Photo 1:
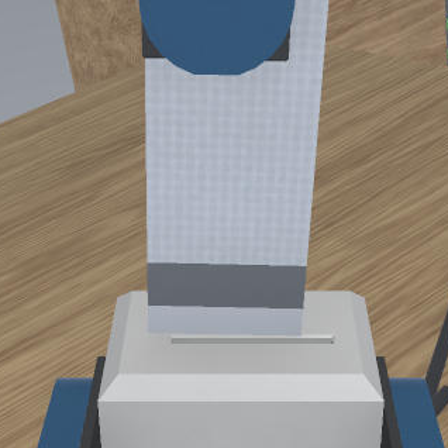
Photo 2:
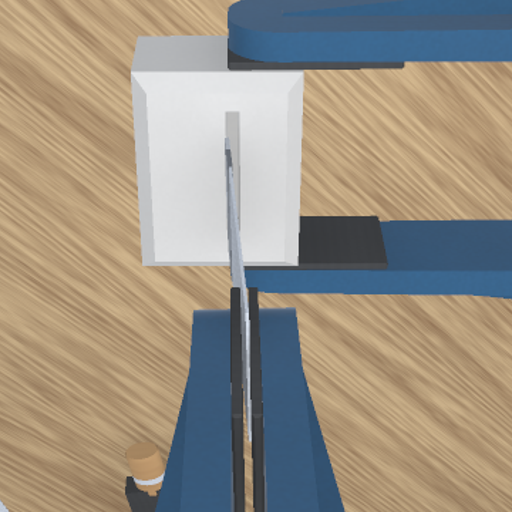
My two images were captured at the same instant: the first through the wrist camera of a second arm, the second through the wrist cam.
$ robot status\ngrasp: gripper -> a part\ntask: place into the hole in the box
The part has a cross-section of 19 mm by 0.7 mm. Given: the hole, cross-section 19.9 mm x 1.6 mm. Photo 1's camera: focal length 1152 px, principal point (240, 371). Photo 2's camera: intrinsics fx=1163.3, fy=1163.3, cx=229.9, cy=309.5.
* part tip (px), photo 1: (224, 332)
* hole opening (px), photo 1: (251, 339)
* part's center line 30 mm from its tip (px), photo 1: (232, 104)
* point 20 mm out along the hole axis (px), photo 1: (252, 189)
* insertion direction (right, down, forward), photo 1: [0.00, 0.84, 0.54]
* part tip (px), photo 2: (228, 194)
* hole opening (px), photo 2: (232, 173)
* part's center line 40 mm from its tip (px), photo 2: (244, 343)
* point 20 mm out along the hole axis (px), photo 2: (231, 243)
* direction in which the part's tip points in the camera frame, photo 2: [-0.05, -0.54, 0.84]
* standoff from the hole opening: 0.5 mm
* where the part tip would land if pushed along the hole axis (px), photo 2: (228, 192)
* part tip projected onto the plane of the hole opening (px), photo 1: (224, 336)

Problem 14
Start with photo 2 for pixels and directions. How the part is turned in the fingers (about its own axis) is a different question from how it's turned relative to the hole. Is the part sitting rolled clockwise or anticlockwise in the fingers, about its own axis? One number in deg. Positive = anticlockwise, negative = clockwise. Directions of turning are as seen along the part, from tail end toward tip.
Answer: 0

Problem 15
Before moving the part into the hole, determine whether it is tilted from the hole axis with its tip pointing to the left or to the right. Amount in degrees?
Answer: left, 4°

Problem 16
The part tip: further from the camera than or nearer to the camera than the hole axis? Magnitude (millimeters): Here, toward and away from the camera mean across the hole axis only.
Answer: further, 3.4 mm

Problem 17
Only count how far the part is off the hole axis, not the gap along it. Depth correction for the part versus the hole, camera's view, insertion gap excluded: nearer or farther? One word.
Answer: nearer

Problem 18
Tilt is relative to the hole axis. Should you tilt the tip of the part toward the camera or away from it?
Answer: toward

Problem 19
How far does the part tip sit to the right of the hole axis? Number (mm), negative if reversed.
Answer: -0.5

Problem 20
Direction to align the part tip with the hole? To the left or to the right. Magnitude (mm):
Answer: right, 0.5 mm

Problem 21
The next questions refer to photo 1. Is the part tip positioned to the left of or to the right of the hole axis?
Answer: left

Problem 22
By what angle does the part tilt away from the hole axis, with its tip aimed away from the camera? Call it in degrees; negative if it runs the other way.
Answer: 4
